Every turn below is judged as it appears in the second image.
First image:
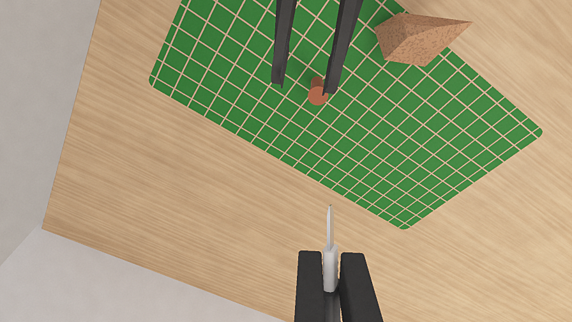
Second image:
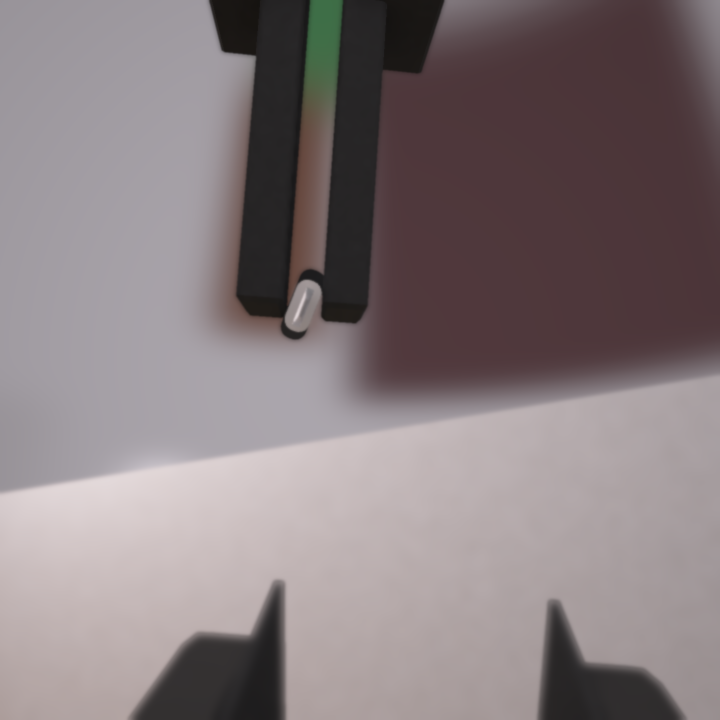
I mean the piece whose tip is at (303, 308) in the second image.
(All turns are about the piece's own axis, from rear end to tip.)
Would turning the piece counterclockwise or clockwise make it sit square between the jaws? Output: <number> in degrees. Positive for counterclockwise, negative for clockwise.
+18
